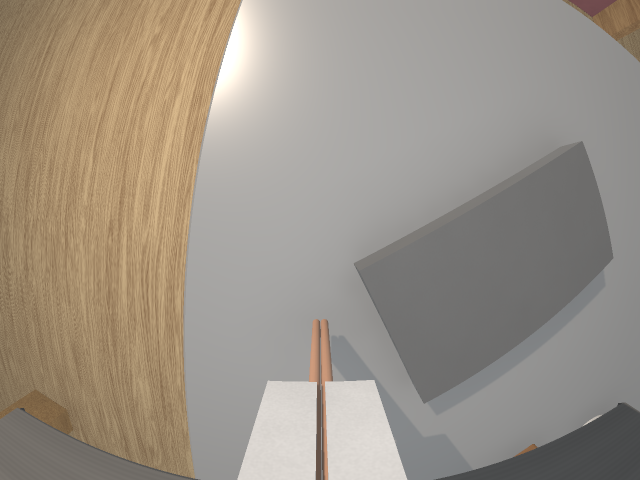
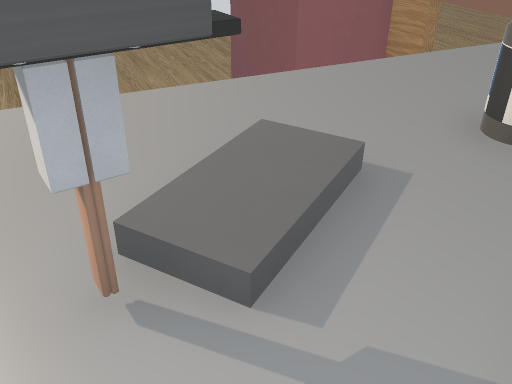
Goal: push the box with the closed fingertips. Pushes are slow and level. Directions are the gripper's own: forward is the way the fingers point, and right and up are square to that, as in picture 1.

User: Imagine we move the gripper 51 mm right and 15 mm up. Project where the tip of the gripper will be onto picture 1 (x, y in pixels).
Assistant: (428, 298)

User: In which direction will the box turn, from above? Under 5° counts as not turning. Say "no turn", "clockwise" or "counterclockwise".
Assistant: no turn

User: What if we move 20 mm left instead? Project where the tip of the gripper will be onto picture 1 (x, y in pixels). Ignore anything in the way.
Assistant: (278, 333)

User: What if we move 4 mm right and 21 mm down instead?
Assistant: (328, 372)
